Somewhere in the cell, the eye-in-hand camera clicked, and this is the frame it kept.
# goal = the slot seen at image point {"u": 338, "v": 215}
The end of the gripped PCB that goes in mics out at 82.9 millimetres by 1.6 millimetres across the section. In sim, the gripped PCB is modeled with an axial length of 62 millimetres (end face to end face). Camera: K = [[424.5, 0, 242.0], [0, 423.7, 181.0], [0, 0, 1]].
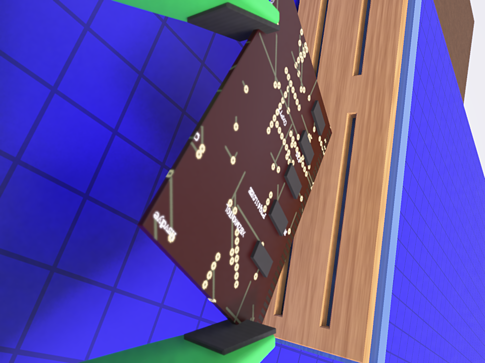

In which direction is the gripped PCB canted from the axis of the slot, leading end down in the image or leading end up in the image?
Down

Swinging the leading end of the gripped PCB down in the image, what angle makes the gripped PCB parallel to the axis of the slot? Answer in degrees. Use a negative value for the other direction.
-25.8
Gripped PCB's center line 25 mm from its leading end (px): [275, 176]
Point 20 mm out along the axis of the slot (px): [315, 204]

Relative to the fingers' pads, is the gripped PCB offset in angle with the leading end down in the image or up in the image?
Down
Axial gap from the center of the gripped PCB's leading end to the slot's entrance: 29.5 mm
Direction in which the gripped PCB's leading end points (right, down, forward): [0.35, 0.62, 0.70]
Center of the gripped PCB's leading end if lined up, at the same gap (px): [302, 199]
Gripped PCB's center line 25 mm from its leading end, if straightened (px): [254, 208]
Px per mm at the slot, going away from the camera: 2.4
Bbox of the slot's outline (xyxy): [320, 114, 355, 326]
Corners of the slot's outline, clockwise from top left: [348, 114], [355, 114], [328, 326], [320, 324]
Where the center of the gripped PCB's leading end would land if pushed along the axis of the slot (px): [334, 235]
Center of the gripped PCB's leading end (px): [297, 222]

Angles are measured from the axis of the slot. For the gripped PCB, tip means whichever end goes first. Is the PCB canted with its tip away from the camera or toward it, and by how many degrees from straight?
Tip away from the camera, 1.5°

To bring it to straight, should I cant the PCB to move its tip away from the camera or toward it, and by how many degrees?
Tip toward the camera, 1.5°
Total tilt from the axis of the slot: 25.8°
